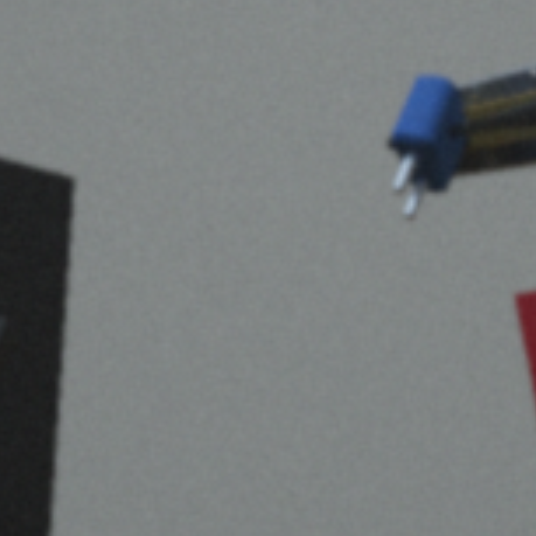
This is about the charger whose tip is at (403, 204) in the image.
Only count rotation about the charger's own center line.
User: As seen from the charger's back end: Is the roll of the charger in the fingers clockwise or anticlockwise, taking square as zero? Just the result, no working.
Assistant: anticlockwise
